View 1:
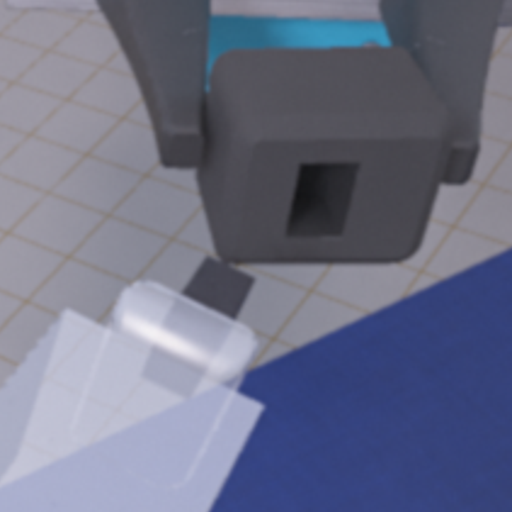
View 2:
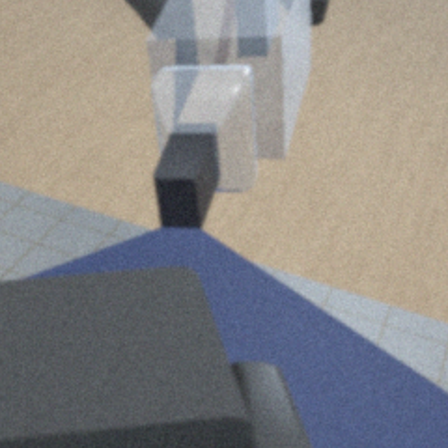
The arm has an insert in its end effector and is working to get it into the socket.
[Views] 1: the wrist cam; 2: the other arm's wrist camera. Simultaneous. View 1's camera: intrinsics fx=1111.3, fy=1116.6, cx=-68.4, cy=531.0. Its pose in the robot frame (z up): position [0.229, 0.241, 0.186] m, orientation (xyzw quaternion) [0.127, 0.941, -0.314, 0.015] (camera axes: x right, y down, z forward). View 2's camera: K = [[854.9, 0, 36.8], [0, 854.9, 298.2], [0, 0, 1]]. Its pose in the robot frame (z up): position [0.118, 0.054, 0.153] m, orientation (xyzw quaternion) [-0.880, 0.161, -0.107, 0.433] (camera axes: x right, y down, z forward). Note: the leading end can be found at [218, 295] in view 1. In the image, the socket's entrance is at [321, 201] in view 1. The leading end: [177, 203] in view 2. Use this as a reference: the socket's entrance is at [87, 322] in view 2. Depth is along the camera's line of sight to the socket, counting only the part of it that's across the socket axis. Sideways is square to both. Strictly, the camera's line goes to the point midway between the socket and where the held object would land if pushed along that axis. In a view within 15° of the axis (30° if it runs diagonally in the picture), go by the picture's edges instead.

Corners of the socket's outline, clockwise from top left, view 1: [300, 164], [360, 163], [341, 237], [285, 238]
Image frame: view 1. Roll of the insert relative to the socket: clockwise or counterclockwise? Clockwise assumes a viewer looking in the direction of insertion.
Clockwise
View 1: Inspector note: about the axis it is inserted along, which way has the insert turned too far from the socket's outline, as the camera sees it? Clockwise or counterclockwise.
clockwise
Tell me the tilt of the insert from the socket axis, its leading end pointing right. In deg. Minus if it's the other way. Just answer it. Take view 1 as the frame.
25
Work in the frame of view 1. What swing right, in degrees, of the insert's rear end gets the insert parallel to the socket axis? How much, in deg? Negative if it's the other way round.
25
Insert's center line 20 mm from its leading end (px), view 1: [159, 387]
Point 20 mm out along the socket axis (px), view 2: [65, 218]
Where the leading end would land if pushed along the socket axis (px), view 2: [216, 313]
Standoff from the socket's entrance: 22 mm
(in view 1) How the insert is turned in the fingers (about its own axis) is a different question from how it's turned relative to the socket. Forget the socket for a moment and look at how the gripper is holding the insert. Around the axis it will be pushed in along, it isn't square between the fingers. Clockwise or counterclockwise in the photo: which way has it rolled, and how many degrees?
clockwise, 11 degrees
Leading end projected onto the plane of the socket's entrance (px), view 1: [195, 206]
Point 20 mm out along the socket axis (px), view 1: [355, 282]
